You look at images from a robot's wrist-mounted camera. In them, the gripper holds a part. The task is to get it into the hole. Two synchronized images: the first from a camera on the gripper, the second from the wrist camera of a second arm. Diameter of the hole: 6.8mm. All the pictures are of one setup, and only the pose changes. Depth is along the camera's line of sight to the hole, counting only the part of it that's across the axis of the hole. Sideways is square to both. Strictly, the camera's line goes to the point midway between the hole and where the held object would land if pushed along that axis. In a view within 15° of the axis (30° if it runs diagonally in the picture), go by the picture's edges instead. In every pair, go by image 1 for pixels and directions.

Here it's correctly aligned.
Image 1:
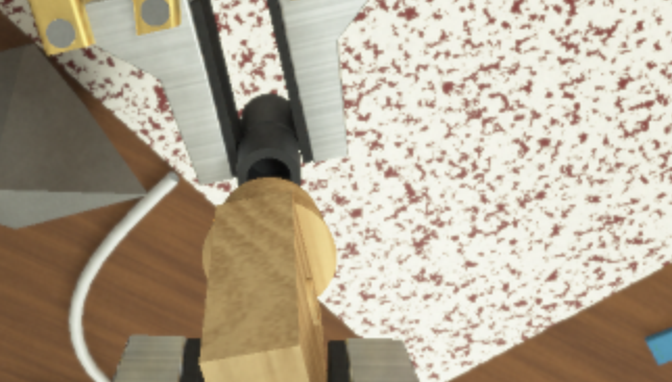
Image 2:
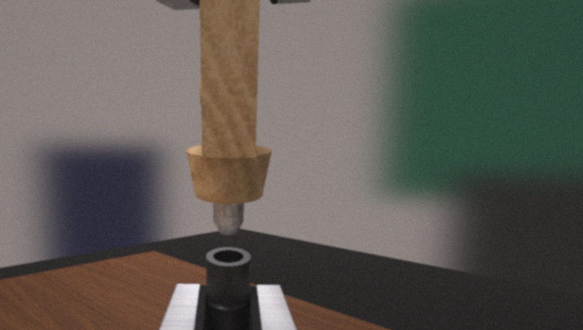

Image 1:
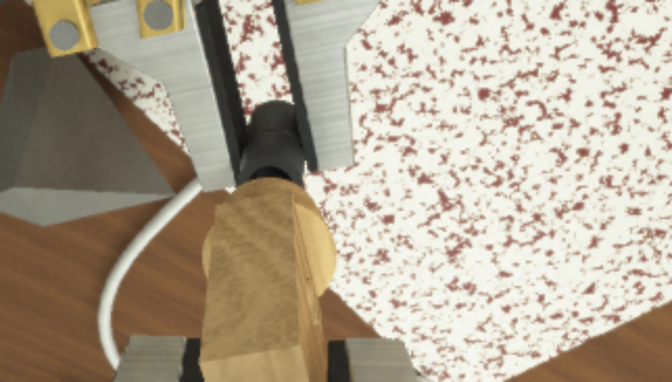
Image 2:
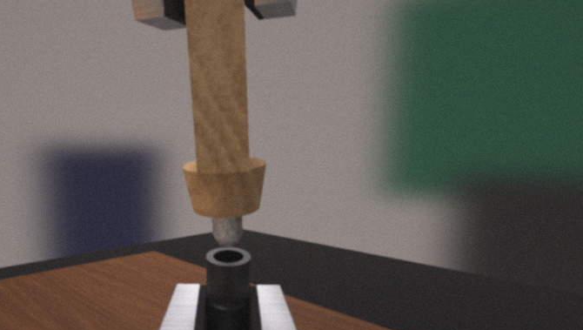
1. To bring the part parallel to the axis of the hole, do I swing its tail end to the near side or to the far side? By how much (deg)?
0°
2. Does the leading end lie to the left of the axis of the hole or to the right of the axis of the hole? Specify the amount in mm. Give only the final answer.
0.0 mm
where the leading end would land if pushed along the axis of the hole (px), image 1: (270, 186)
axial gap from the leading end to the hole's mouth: 2.8 mm

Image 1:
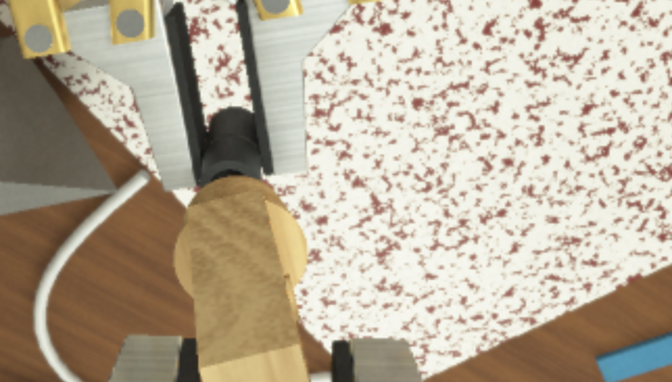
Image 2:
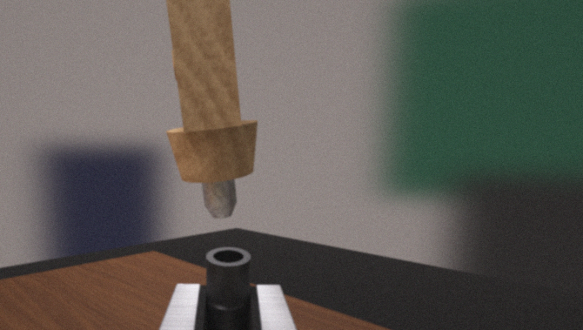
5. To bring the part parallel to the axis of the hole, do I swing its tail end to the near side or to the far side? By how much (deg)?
0°
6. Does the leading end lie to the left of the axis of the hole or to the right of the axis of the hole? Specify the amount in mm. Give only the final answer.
0.1 mm right
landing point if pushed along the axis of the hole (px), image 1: (233, 161)
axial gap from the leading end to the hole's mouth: 11.0 mm

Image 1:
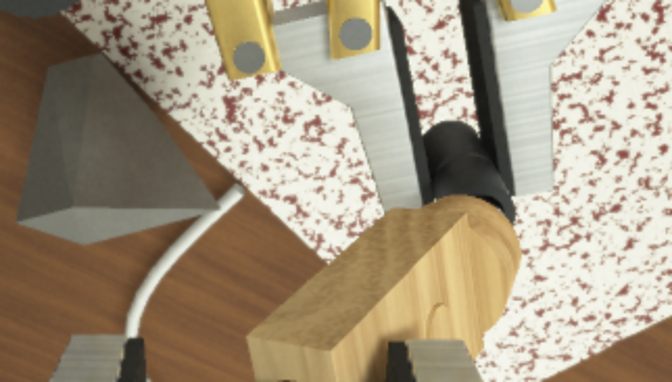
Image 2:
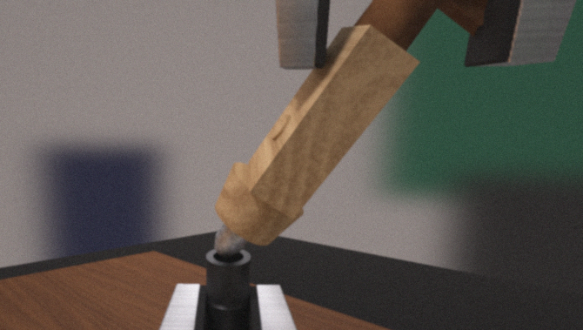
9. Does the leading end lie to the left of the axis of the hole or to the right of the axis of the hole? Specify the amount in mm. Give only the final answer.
1.4 mm right
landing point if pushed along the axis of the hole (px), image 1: (490, 214)
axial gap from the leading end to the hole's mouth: 1.2 mm
